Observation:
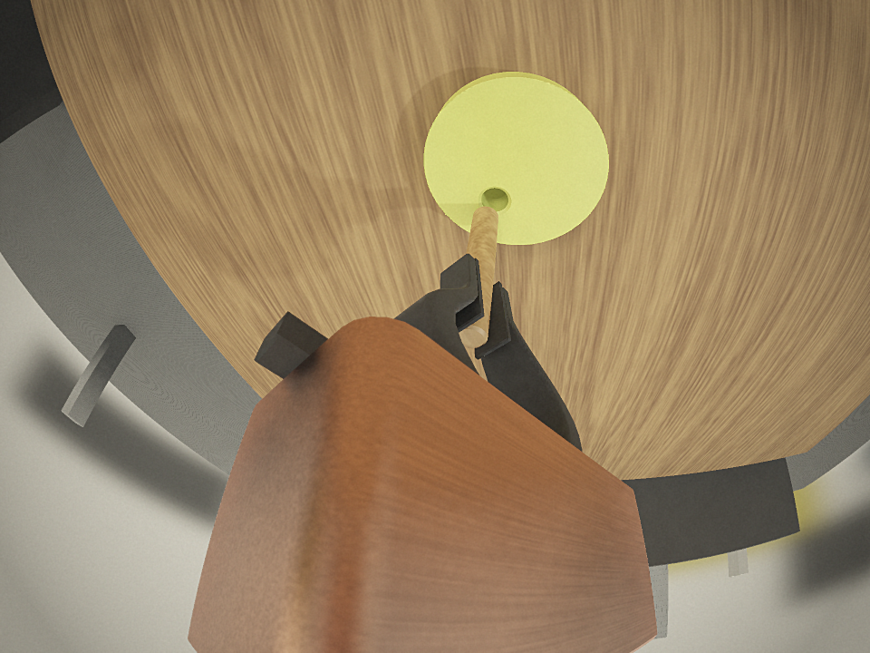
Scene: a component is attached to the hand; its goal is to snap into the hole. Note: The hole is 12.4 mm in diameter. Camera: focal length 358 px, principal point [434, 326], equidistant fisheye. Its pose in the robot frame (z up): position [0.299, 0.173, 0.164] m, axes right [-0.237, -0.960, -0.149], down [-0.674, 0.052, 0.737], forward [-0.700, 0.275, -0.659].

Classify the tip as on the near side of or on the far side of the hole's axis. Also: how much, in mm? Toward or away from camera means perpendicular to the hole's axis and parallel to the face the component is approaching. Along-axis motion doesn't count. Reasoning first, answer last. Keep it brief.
Tip at [485, 216], hole at [494, 201]
Gap along the axis ≈ 1.4 mm
Pushed straight in, it lands at [486, 214]
Its miss has a component of 13.8 px to the far side
Scale that way ≈ 1.89 px/mm
Offset = 13.8 / 1.89 = 7.3 mm
So: far side, 7.3 mm
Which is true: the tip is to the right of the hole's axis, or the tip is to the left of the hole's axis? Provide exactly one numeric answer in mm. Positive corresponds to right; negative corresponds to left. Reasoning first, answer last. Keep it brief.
Tip at [485, 216], hole at [494, 201]
Gap along the axis ≈ 1.4 mm
Pushed straight in, it lands at [486, 214]
Its miss has a component of 8.0 px left
Scale that way ≈ 2.19 px/mm
Offset = 8.0 / 2.19 = 3.7 mm
So: -3.7
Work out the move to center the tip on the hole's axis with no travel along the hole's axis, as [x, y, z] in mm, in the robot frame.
[6.4, -5.0, 0.0]
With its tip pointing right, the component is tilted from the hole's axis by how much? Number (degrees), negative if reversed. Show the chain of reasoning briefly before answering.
Tip at [485, 216]
50 mm back along its center line: [475, 291]
If it were straight, that would be at [480, 287]
The difference has a component of 4.2 px left
At about 2.83 px/mm, that's 4.2 / 2.83 = 1.5 mm
Its rear end leans asin(1.5 / 50) = 2° that way, so its tip points right
So: +2
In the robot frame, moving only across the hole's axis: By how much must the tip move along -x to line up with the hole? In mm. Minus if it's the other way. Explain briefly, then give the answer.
Move right ≈ 3.6 mm, along [-0.20, -0.98, 0.00]
Move to the far side ≈ -7.3 mm, along [-0.98, 0.20, 0.00]
x: 3.6 × -0.2 + -7.3 × -0.98 = 6.4 mm
So: -6.4
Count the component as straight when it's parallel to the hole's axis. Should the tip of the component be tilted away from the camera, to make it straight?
Yes
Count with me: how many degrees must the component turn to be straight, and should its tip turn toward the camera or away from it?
2 degrees, away from the camera.
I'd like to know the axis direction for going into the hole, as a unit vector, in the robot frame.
[0.00, 0.00, -1.00]
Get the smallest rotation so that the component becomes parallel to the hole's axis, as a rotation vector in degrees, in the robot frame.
[2, 2, 0]
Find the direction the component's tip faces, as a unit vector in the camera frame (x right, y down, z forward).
[0.18, -0.76, 0.62]
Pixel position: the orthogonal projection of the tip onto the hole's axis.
[494, 202]
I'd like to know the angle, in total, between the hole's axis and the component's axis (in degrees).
3°
